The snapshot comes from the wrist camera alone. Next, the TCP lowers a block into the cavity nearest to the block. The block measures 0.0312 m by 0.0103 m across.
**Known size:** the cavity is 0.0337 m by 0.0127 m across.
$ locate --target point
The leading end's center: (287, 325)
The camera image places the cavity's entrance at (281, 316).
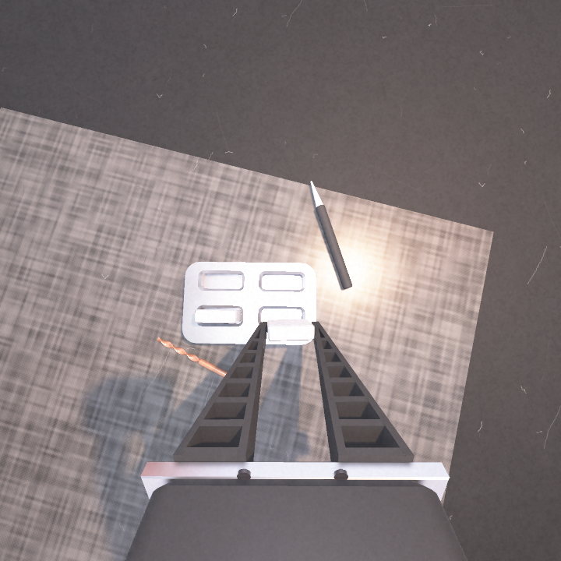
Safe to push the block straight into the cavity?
No. Swing the block's rear end 5° to the left and 7° toward the top of the picture, pivoting on its leading end. Move the block 0.005 m to the left and 0.007 m toward the top of the picture. Then push it straight in.
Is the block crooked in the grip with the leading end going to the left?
Yes
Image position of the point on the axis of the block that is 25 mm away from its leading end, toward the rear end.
(291, 332)
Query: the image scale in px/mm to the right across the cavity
1.3
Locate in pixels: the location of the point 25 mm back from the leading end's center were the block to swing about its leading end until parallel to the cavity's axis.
(288, 328)
